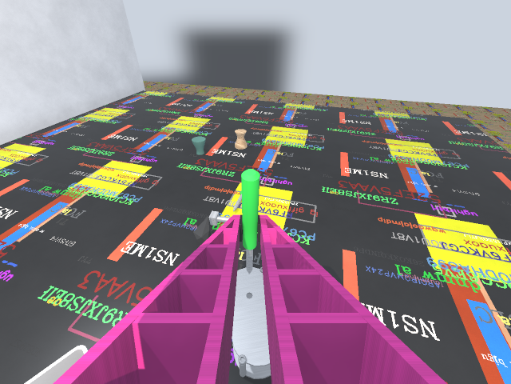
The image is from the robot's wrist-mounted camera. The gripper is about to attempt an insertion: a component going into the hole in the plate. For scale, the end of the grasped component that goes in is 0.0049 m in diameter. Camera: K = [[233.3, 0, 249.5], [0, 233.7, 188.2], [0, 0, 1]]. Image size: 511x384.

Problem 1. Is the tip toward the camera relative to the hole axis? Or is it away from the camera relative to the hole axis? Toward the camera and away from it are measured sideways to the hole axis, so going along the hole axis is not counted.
Away
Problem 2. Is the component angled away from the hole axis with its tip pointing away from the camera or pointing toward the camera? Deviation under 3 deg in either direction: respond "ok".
Away
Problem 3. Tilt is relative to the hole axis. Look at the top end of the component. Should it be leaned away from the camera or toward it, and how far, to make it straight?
Away from the camera, 5.5 degrees
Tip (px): (249, 273)
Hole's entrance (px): (249, 295)
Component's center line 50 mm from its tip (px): (249, 235)
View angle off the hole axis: 29.0 deg
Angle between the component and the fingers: 61.6 deg
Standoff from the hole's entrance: 28 mm
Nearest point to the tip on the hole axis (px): (249, 276)
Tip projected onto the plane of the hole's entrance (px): (249, 292)
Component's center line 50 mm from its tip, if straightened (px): (249, 229)
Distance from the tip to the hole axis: 3 mm
